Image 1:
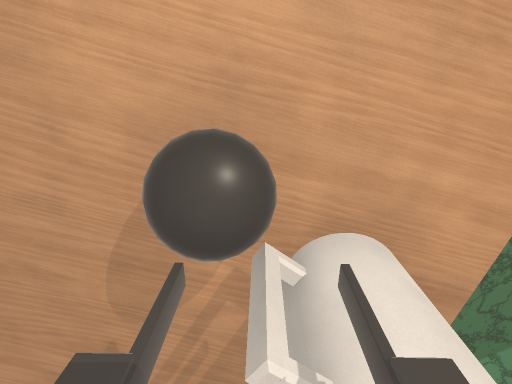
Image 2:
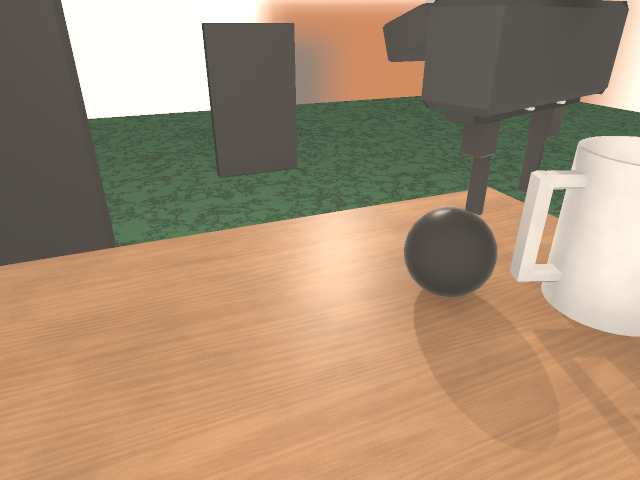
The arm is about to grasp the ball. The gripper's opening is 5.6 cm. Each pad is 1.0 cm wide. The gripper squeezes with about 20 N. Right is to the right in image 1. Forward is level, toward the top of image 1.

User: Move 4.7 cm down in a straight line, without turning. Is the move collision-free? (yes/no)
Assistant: no
